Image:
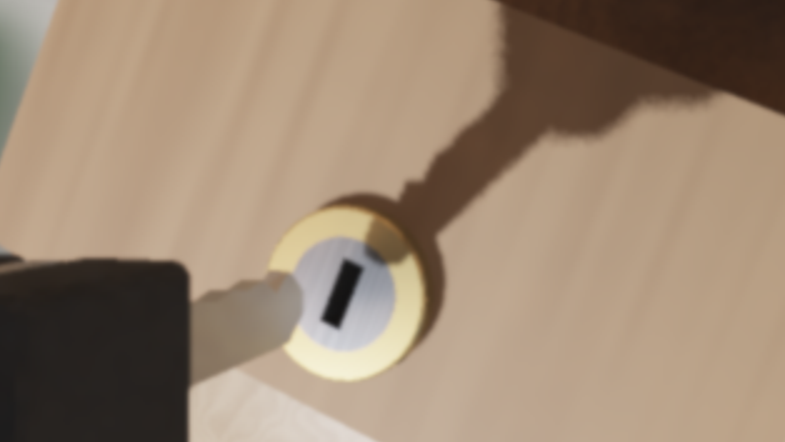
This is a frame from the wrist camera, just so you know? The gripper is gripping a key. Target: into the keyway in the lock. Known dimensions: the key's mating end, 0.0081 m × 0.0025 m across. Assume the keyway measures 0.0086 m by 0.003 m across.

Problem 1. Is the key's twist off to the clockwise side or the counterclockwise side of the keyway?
counterclockwise
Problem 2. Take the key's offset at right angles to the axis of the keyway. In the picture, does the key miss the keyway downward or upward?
It misses upward in the picture.
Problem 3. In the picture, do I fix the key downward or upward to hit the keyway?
Fix it downward in the picture.
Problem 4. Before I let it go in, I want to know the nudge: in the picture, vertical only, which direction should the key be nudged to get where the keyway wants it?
Down
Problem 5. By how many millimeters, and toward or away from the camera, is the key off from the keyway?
1.3 mm away from the camera.
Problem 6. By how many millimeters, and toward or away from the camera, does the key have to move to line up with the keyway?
1.3 mm toward the camera.
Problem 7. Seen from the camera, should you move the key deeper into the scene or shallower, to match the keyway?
Shallower
